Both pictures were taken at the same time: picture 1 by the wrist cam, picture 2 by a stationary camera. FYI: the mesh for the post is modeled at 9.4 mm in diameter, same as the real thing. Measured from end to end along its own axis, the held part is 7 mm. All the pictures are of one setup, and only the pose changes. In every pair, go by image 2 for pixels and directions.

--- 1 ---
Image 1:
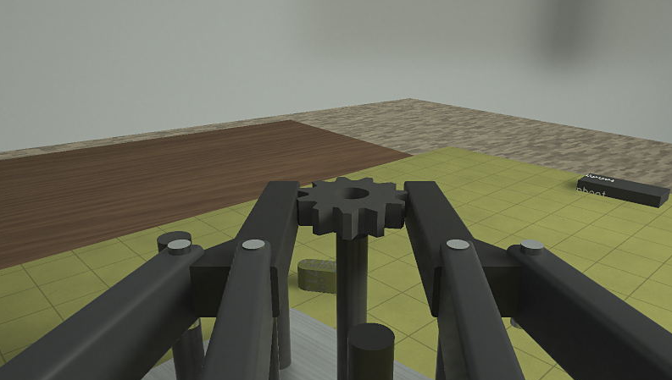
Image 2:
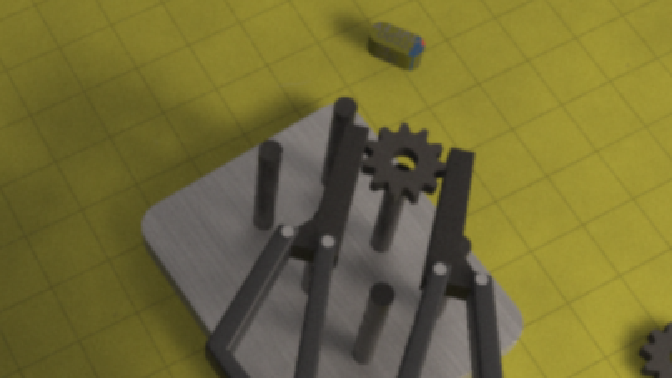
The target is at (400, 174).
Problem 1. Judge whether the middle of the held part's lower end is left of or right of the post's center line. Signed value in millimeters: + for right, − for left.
-0.2
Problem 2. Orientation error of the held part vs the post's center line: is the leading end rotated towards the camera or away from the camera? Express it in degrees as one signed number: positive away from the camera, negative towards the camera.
0
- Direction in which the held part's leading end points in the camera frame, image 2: [0.00, 0.47, 0.88]

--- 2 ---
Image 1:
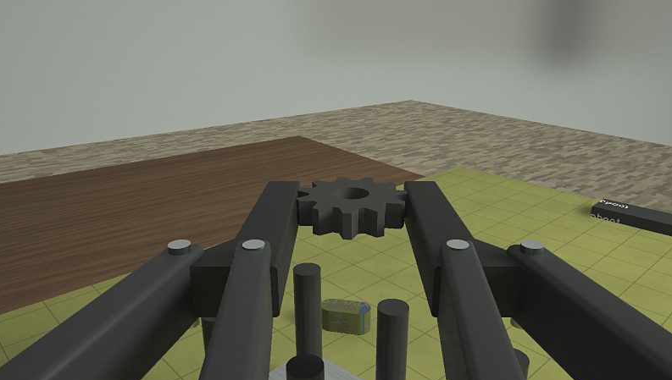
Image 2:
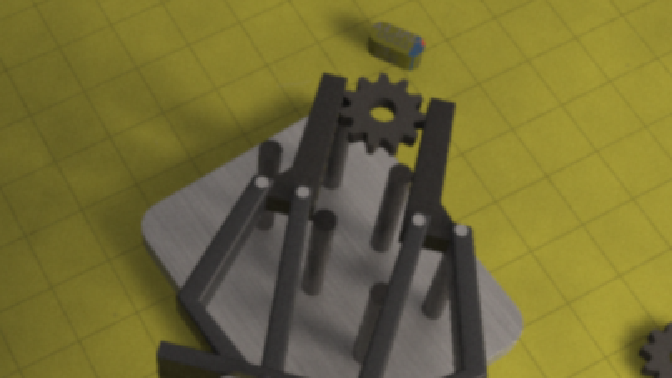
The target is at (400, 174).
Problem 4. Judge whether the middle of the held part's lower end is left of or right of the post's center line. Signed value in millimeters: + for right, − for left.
-12.5
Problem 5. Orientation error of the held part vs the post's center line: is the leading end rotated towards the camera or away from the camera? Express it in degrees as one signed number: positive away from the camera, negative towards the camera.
0
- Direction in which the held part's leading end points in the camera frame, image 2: [0.00, 0.47, 0.88]

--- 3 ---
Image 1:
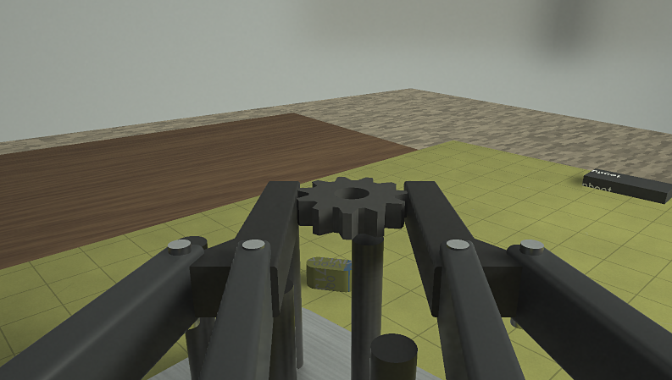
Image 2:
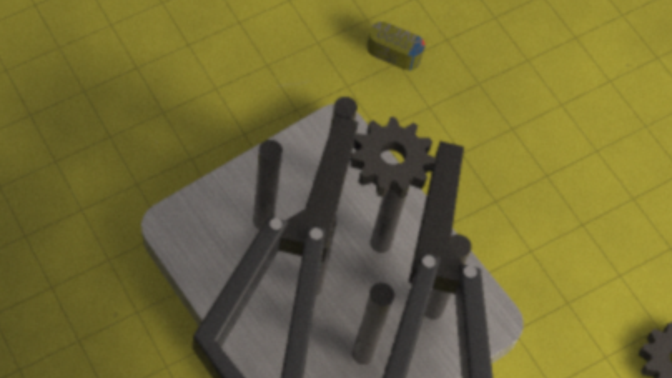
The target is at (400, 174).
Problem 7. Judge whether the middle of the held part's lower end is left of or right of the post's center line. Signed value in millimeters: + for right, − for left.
-4.8
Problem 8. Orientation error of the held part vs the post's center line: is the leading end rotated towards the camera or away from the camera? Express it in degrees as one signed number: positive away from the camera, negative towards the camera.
-1
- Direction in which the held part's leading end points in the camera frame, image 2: [0.00, 0.49, 0.87]

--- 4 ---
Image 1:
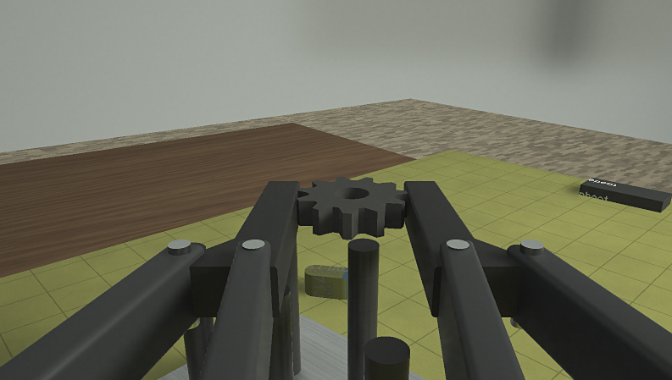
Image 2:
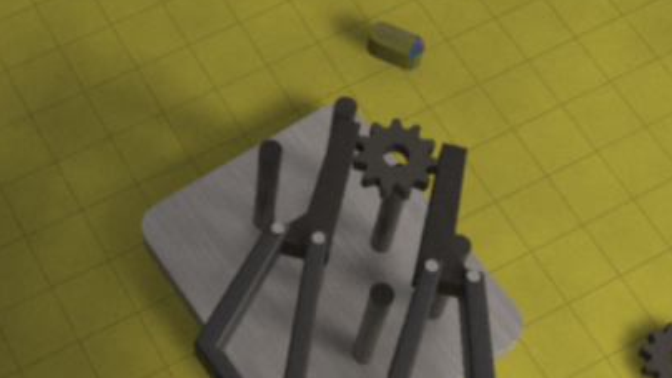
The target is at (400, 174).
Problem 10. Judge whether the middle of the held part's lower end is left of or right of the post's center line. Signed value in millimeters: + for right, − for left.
-3.6
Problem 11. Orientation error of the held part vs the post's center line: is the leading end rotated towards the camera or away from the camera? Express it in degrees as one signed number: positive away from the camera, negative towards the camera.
0
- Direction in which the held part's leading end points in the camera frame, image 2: [0.00, 0.47, 0.88]

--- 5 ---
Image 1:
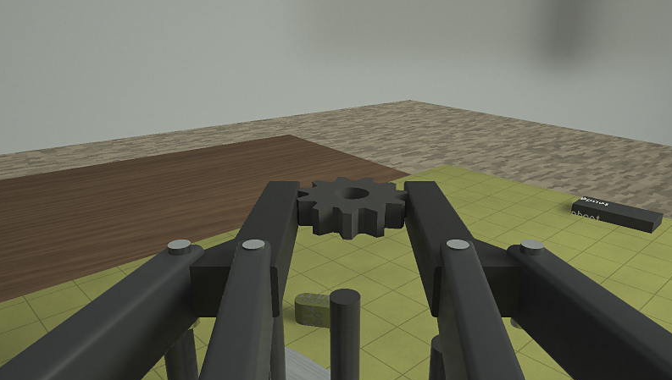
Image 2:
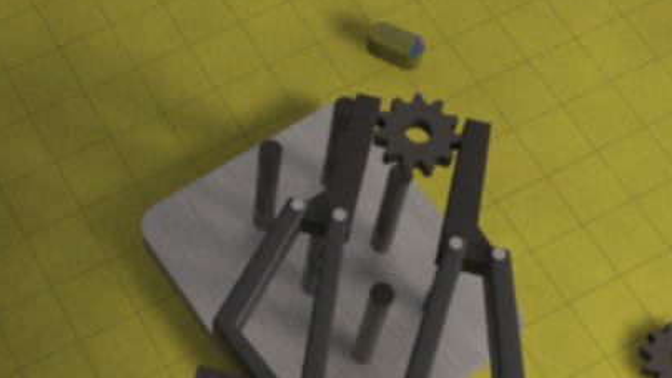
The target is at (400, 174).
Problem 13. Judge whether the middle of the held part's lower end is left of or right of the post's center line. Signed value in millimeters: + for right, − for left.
1.8
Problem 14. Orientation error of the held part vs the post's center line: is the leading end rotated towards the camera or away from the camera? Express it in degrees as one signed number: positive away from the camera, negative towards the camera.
0
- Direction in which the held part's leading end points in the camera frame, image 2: [0.00, 0.47, 0.88]
